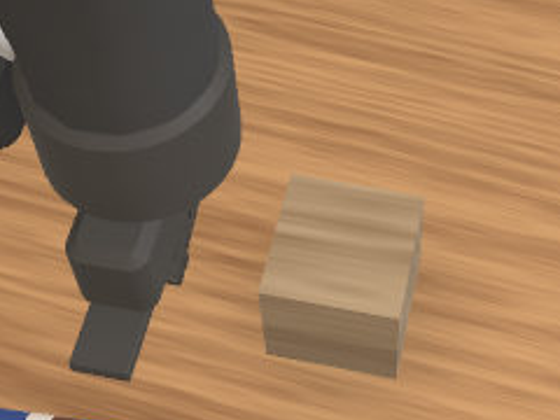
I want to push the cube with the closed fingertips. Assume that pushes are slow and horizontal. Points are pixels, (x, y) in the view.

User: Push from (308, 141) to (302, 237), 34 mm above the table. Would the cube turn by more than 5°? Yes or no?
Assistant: Yes
